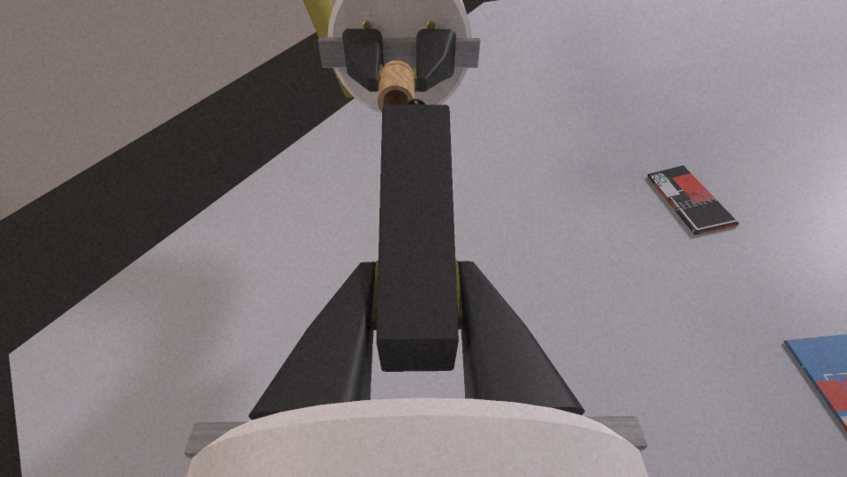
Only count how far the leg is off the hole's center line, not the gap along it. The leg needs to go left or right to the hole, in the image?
Left
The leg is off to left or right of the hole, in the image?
Right
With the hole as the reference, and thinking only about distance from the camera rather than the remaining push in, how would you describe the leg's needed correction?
Further from the camera
